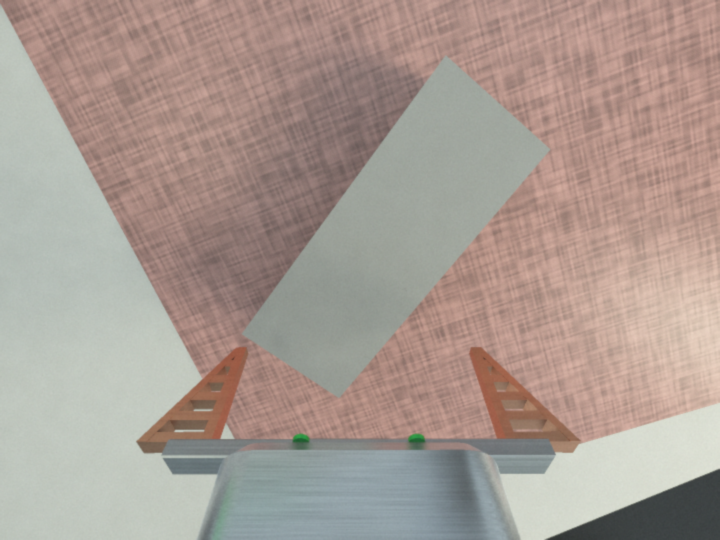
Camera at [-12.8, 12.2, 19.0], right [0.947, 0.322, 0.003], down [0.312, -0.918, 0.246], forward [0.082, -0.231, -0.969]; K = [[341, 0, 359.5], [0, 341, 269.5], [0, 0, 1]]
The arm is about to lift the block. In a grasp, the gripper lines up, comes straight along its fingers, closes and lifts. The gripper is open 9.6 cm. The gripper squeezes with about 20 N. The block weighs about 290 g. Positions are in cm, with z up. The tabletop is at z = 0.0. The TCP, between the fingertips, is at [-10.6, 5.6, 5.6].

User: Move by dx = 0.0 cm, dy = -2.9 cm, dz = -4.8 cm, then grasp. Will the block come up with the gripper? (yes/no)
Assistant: no

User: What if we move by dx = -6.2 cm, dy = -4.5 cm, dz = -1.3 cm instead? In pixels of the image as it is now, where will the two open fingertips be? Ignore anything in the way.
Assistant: [109, 379] and [308, 379]

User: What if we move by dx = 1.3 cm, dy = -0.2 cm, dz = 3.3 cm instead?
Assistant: [251, 411] and [531, 411]

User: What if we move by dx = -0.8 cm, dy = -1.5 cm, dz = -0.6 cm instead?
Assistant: [227, 366] and [436, 366]

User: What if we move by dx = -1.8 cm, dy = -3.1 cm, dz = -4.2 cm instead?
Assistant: [226, 353] and [395, 353]
